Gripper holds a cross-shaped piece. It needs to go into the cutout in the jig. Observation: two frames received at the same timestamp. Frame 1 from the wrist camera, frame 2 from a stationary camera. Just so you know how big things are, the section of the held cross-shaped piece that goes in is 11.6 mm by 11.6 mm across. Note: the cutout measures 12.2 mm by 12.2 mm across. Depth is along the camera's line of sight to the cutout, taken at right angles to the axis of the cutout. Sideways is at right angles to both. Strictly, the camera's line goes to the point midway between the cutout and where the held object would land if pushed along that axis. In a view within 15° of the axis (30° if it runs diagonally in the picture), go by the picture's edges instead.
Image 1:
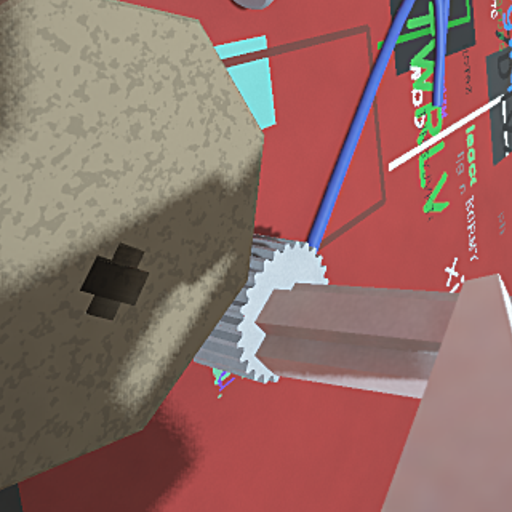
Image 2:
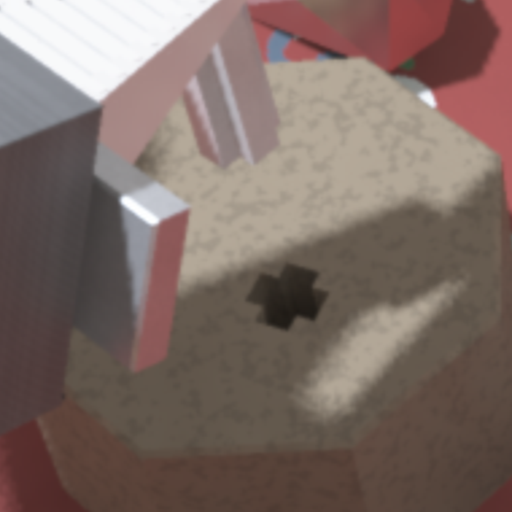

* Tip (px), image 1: (285, 327)
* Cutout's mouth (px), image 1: (116, 281)
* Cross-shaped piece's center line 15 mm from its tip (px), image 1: (364, 336)
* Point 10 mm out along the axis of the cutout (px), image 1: (154, 290)
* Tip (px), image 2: (240, 139)
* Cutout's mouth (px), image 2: (287, 296)
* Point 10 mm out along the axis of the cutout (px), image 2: (278, 258)
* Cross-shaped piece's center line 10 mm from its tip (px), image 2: (225, 90)
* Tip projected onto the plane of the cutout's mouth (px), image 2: (280, 298)
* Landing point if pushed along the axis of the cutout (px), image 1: (110, 284)
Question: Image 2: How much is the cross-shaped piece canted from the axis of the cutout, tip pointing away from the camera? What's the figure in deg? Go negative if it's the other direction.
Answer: -8
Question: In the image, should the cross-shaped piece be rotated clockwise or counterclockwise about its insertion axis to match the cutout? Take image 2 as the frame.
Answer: counterclockwise
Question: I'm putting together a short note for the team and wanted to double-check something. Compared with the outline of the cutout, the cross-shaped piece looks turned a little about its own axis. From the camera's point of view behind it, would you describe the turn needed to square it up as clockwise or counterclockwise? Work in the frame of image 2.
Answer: Counterclockwise
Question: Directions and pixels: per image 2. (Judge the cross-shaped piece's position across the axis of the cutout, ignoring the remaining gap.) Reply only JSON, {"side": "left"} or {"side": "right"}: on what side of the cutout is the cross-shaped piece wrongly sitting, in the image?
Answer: {"side": "left"}
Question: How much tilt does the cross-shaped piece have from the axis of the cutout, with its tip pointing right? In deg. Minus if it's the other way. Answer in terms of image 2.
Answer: 2
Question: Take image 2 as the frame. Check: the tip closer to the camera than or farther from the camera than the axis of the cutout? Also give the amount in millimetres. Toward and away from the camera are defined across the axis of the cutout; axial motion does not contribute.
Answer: 0.0 mm
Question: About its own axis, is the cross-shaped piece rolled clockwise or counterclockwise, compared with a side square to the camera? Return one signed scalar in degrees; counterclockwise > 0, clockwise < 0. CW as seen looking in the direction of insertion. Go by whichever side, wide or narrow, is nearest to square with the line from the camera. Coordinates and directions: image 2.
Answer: 32
